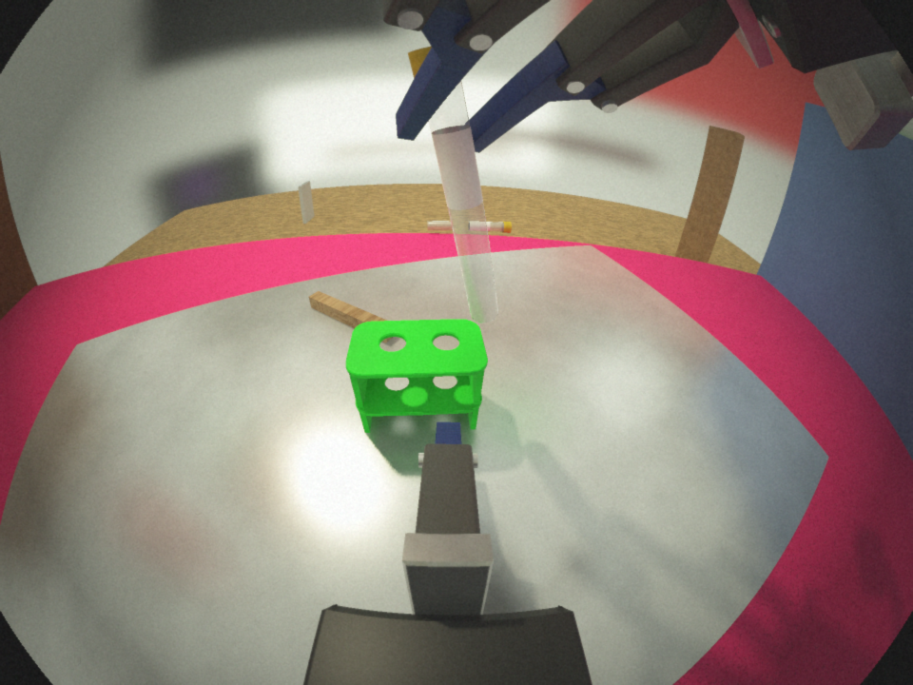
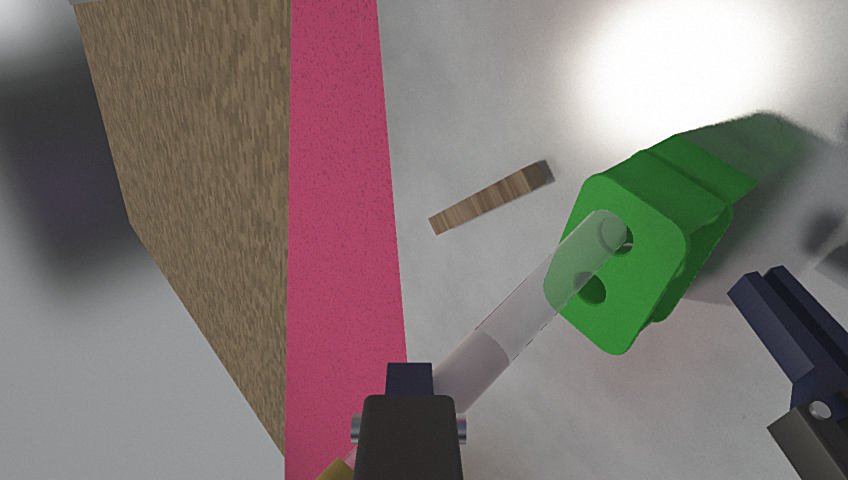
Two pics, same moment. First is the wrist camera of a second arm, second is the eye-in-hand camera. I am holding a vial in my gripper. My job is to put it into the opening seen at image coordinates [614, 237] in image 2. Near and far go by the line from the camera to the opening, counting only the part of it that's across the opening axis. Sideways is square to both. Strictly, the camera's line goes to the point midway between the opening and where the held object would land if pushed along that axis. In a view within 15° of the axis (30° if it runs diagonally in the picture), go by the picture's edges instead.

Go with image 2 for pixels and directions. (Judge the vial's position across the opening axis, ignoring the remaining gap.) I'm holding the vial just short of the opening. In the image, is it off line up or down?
up
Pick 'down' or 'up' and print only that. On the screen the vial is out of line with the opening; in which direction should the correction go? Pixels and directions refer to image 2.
down
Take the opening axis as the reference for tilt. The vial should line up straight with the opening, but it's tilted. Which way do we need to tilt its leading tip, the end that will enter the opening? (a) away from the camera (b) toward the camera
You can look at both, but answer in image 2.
a
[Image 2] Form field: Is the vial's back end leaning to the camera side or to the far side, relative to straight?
The back end leans 10° to the far side.
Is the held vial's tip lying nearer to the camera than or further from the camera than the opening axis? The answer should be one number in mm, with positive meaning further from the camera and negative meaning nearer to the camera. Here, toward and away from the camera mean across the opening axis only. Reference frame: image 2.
-16
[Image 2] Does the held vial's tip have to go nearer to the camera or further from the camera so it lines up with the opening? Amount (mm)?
16 mm further
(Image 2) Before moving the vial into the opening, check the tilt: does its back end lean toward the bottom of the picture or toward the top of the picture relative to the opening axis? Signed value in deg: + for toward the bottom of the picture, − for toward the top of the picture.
+11
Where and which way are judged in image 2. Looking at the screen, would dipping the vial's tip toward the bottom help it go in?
Yes
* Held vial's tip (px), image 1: x=484, y=314
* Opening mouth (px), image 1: x=446, y=340
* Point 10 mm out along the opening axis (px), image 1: x=446, y=323
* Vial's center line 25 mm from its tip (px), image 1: x=476, y=266
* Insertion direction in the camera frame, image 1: [-0.04, 0.77, 0.63]
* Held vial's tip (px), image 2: x=609, y=225
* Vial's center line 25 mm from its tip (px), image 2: x=555, y=280
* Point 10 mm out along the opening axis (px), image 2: x=595, y=249
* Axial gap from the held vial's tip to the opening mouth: 17 mm
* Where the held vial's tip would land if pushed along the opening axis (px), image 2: x=642, y=204
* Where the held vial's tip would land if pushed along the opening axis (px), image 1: x=481, y=344
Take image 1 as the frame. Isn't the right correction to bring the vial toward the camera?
No
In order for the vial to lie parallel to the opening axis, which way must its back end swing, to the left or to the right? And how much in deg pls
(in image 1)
12° right
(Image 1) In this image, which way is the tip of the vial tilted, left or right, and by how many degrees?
Right, 12 degrees
